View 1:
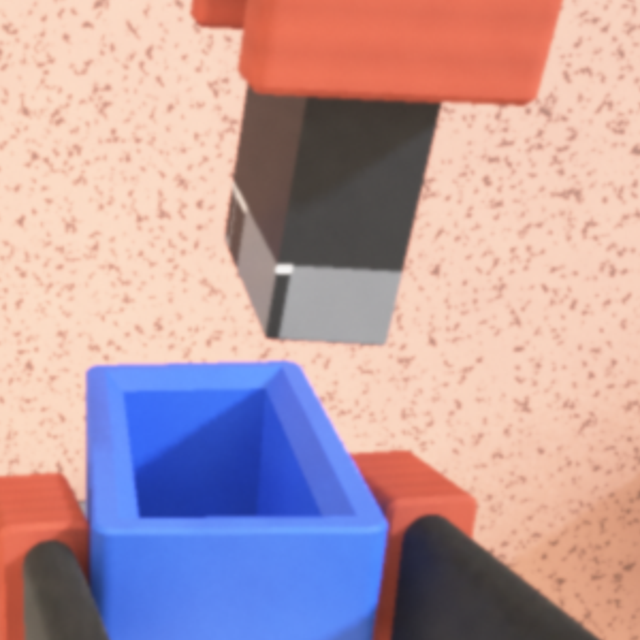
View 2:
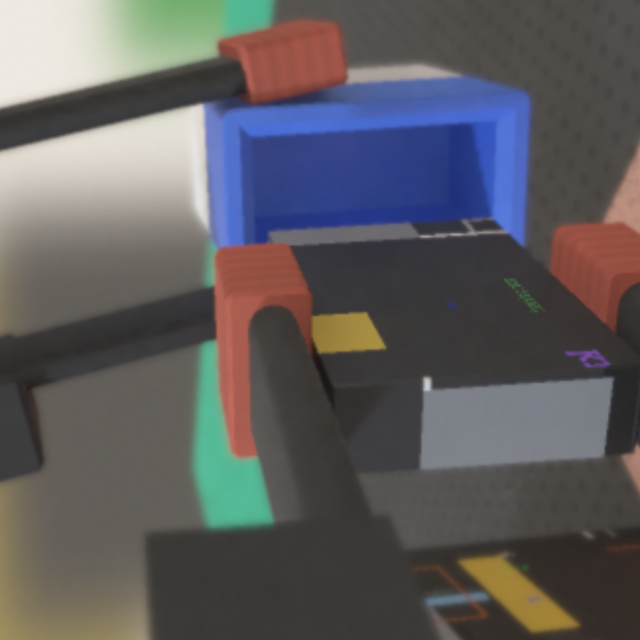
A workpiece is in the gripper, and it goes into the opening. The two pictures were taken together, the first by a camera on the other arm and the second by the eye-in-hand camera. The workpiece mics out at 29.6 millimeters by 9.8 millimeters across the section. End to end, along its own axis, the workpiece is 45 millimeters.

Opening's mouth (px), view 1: (211, 431)
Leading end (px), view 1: (294, 288)
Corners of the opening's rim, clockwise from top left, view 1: (123, 375), (267, 372), (329, 506), (140, 508)
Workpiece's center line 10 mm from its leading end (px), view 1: (314, 177)
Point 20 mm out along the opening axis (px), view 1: (222, 235)
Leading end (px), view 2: (379, 259)
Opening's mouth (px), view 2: (379, 187)
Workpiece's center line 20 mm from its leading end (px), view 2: (418, 317)
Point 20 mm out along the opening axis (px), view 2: (421, 217)
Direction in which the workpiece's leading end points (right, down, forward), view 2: [-0.07, -0.38, 0.92]
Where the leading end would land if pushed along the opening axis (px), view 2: (350, 231)
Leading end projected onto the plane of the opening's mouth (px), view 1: (281, 446)

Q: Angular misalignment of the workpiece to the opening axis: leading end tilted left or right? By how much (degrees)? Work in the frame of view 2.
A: 2° right

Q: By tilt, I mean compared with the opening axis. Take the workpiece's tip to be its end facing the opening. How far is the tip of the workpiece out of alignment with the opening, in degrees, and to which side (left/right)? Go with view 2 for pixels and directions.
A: 2 degrees, right

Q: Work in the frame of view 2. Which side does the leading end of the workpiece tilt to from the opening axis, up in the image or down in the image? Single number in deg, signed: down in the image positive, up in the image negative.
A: -5

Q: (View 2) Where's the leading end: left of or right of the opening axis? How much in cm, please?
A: 0.4 cm left

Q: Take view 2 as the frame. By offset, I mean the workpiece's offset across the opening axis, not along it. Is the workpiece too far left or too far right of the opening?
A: left

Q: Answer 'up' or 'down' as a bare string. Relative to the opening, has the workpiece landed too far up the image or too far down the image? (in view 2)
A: down

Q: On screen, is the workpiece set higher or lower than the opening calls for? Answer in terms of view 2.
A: lower

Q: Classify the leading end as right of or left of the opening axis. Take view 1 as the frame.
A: Right

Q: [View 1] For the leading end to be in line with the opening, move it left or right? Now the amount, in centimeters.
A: 0.7 cm left
